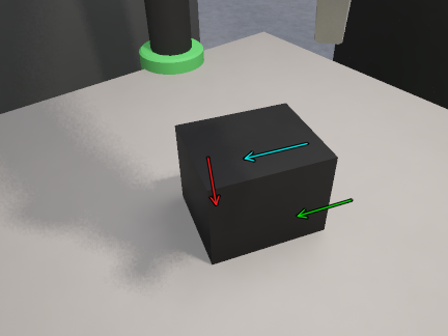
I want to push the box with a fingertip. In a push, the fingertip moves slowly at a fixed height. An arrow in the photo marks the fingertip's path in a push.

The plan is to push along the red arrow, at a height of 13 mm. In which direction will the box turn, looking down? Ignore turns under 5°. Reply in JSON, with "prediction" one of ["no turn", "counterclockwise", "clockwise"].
{"prediction": "counterclockwise"}

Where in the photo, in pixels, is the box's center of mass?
[251, 178]

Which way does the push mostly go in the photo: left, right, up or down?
down
